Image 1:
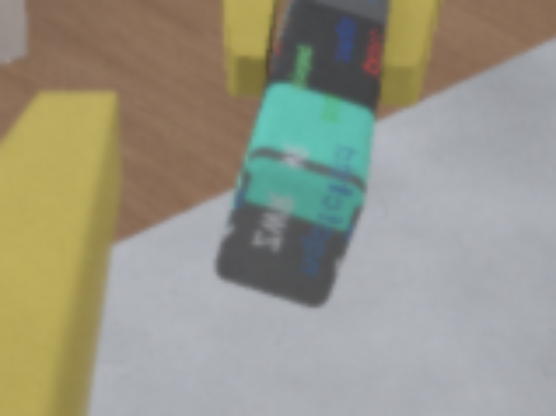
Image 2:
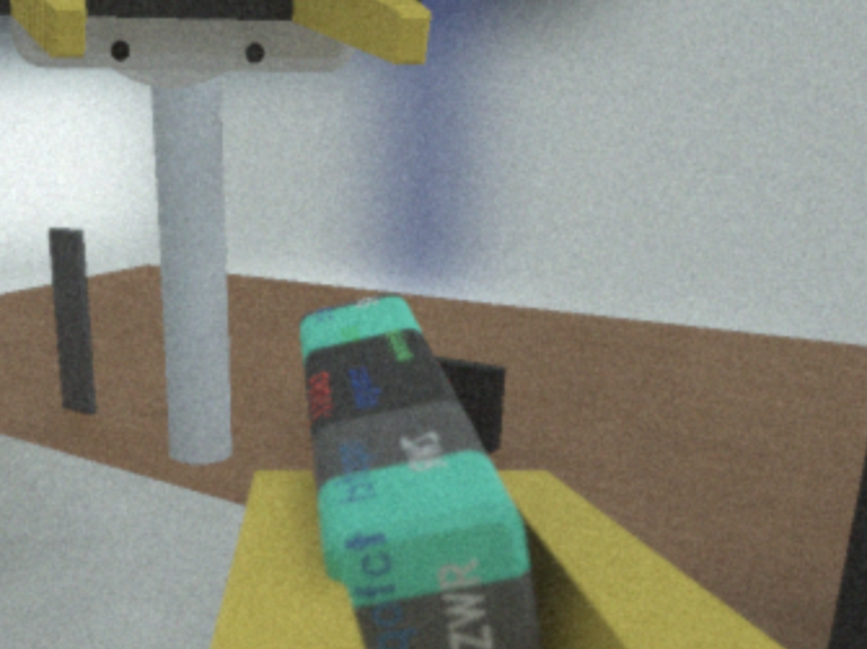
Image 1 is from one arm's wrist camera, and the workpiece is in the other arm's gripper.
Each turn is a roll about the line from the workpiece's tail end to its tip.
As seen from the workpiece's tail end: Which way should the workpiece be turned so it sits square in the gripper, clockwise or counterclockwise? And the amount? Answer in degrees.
14° clockwise
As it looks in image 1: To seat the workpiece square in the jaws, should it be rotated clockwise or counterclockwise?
counterclockwise
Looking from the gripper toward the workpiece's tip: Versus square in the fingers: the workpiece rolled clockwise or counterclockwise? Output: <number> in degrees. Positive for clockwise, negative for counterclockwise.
-14
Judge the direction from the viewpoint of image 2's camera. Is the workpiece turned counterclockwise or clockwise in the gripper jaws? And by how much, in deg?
14° counterclockwise
